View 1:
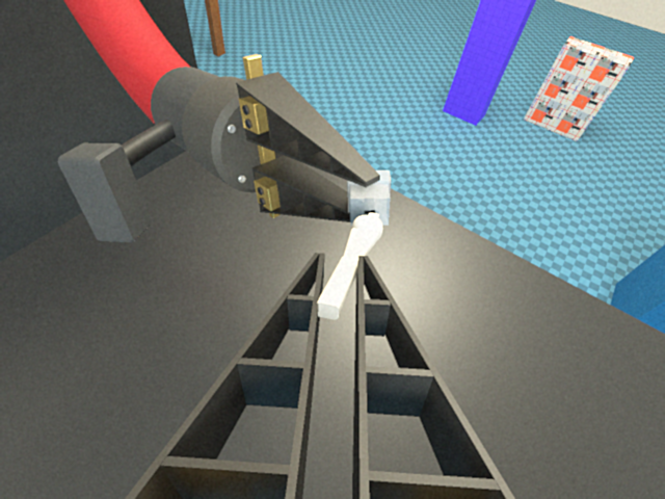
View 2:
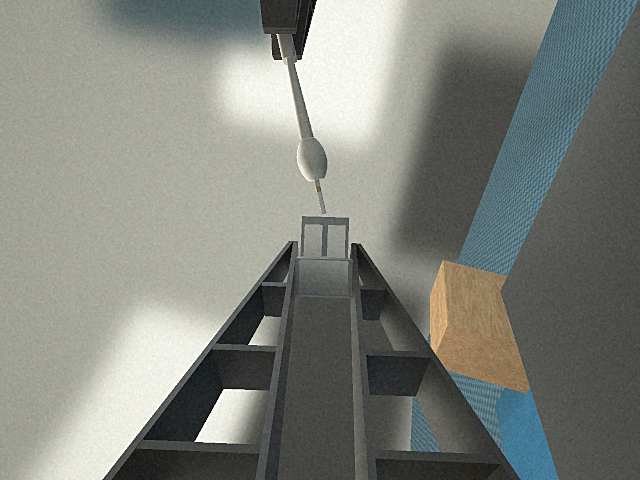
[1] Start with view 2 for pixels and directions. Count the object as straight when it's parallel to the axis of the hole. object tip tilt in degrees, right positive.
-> 15
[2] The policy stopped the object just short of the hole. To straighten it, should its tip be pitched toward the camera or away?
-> Its tip should be pitched toward the camera.
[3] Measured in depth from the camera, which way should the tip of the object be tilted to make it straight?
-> Toward the camera
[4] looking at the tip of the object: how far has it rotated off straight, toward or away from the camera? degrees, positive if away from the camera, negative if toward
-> +12°
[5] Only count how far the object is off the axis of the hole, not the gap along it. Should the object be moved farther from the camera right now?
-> No
